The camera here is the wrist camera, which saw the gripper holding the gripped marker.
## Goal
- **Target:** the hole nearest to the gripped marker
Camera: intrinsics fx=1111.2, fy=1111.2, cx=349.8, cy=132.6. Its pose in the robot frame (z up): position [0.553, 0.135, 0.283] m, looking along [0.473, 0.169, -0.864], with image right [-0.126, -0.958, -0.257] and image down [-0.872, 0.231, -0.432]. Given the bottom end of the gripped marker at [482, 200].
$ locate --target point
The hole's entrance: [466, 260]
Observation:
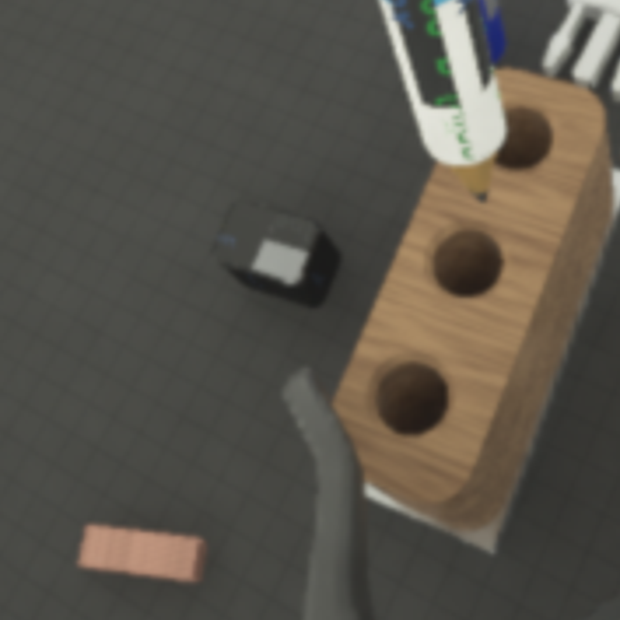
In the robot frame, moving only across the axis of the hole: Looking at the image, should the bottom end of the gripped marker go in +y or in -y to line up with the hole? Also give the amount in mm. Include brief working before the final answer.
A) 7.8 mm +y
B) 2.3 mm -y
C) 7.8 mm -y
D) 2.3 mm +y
Move right ≈ -8.3 mm, along [0.21, -0.98, 0.00]
Move away from the camera ≈ -1.8 mm, along [0.98, 0.21, 0.00]
y: -8.3 × -0.98 + -1.8 × 0.21 = 7.8 mm
So: A

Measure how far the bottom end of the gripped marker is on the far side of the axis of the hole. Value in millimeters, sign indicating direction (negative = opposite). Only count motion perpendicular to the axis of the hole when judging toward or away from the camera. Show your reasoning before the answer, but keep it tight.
Lower end at [482, 200], hole at [466, 260]
Gap along the axis ≈ 22.0 mm
Pushed straight in, it lands at [497, 238]
Its miss has a component of 7.7 px away from the camera
Scale that way ≈ 4.26 px/mm
Offset = 7.7 / 4.26 = 1.8 mm
So: +1.8

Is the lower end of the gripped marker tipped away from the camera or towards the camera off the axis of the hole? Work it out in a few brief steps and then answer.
If it were straight, the gripped marker would be seen about 24° from end-on
It's seen about 34° from end-on
Its back end leans 34 - 24 = 10° away from the camera, so its lower end points towards the camera
So: Towards

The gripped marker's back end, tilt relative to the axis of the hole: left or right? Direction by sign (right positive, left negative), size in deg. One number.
+5

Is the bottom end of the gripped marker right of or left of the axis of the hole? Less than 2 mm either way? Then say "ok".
Right

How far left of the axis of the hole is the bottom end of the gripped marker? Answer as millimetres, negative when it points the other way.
-8.3

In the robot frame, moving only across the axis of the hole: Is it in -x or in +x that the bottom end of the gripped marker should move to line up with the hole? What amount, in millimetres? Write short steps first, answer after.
Move right ≈ -8.3 mm, along [0.21, -0.98, 0.00]
Move away from the camera ≈ -1.8 mm, along [0.98, 0.21, 0.00]
x: -8.3 × 0.21 + -1.8 × 0.98 = -3.5 mm
So: -x, 3.5 mm

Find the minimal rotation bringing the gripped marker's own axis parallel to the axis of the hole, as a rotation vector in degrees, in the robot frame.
[-2, -10, 0]
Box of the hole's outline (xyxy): [430, 226, 502, 295]
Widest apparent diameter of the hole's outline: 73 px
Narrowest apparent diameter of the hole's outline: 68 px
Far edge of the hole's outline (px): [452, 229]
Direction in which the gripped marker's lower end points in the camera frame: [0.23, 0.59, 0.77]
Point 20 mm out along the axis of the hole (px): [450, 228]
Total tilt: 11°
